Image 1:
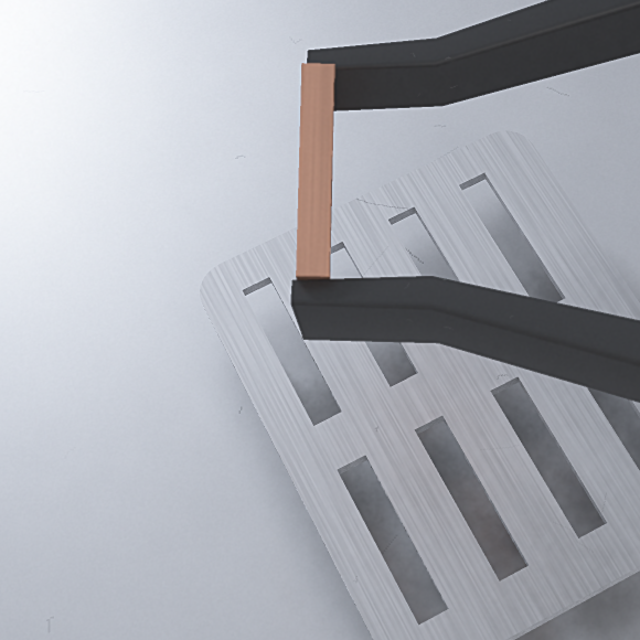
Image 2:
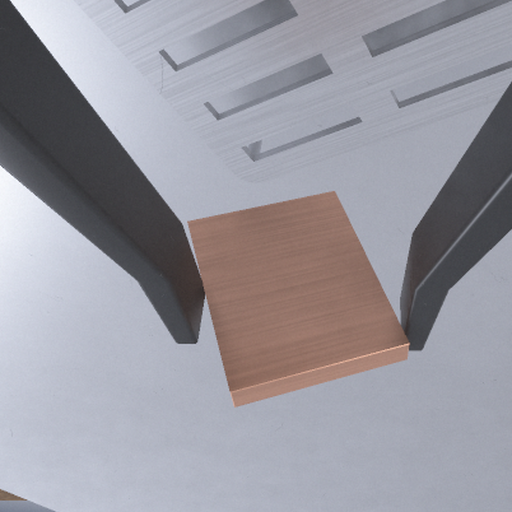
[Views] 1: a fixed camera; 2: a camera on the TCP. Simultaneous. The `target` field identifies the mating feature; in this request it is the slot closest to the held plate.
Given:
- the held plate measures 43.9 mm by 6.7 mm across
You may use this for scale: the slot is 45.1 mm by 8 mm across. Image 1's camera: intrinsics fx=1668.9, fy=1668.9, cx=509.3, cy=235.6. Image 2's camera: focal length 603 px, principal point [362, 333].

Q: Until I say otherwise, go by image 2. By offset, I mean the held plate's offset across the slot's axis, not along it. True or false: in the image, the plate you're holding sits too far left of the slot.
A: False
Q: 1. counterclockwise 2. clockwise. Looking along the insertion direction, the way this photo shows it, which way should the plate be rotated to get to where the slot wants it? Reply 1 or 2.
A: 1
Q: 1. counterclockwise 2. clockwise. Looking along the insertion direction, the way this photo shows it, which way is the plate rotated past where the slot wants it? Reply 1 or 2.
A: 2
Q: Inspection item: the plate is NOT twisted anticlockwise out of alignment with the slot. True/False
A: True
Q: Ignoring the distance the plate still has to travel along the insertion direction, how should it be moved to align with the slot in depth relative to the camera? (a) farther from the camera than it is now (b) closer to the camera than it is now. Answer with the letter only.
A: b
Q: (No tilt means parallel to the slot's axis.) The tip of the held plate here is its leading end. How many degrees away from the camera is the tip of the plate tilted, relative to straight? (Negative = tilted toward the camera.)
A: 13°
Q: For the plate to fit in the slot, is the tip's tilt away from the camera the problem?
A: Yes
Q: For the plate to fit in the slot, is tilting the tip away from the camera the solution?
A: No
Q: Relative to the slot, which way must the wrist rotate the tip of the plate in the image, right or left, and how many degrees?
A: Right, 17 degrees
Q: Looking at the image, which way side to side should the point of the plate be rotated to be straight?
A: Right
